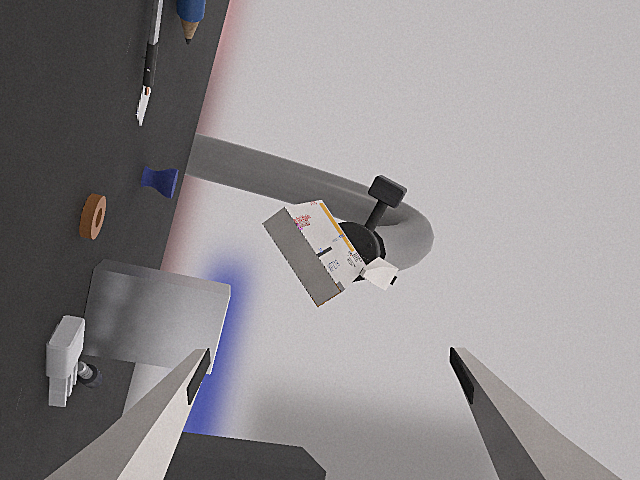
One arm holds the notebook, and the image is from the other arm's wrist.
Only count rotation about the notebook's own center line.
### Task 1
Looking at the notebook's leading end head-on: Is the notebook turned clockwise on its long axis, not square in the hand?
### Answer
yes
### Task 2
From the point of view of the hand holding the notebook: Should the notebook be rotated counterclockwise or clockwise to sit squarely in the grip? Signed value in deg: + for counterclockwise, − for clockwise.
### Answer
-26
